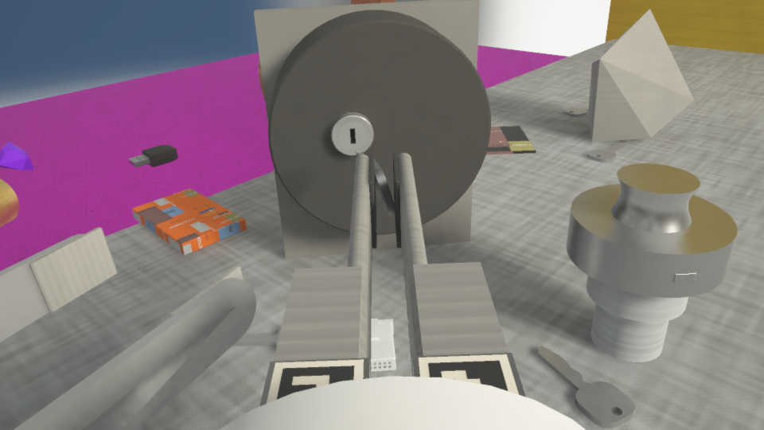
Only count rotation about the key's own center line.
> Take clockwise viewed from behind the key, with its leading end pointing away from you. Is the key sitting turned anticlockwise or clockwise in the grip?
anticlockwise
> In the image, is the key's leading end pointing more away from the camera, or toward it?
away
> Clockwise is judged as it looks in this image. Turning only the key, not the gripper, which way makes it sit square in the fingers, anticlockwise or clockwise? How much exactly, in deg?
15° clockwise
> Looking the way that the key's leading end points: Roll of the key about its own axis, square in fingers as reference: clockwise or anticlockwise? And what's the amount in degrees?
15° anticlockwise
